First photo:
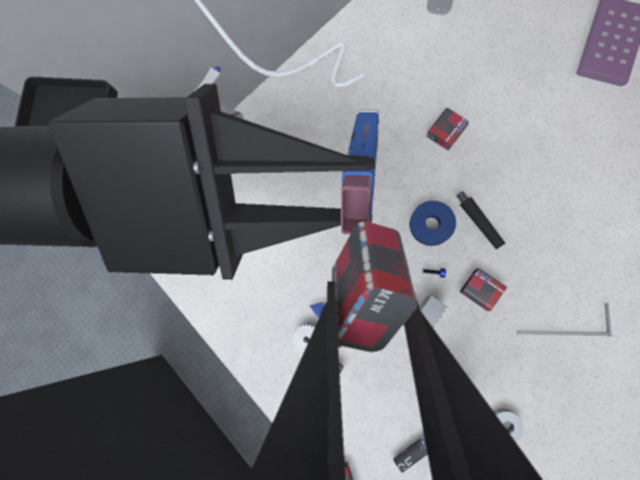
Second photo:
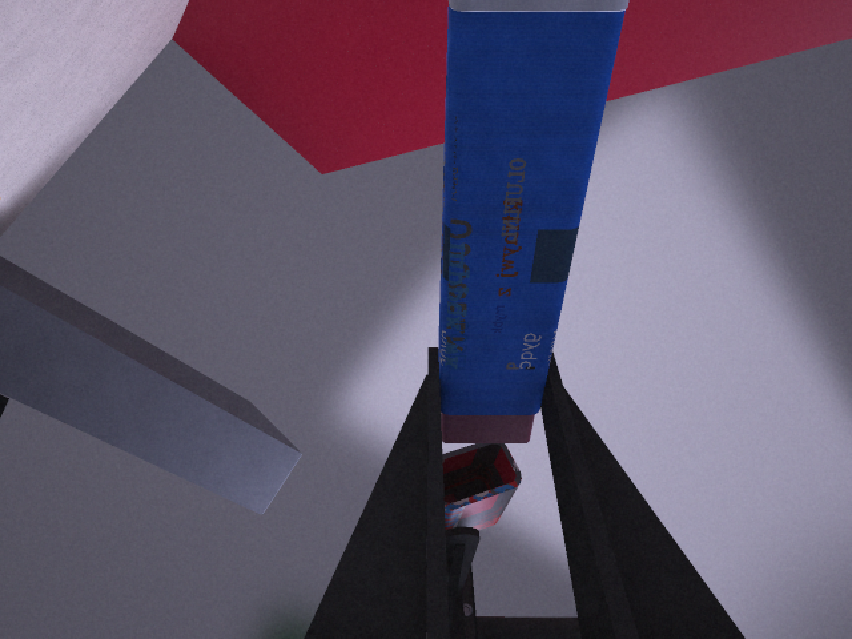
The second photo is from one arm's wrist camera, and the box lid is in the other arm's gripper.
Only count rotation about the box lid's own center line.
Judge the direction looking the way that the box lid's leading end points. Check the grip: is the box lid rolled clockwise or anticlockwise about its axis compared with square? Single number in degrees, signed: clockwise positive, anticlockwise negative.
+20.1

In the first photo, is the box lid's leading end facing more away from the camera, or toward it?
away

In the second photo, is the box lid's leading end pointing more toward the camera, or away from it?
toward
